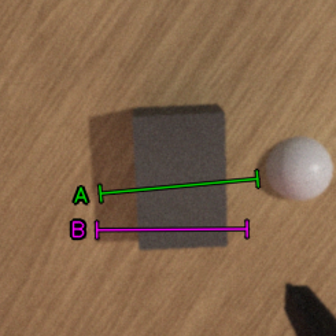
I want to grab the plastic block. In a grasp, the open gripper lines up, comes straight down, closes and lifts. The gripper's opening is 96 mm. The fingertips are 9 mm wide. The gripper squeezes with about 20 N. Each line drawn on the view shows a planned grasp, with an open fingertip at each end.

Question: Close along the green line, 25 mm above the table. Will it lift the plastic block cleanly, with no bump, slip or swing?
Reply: Yes
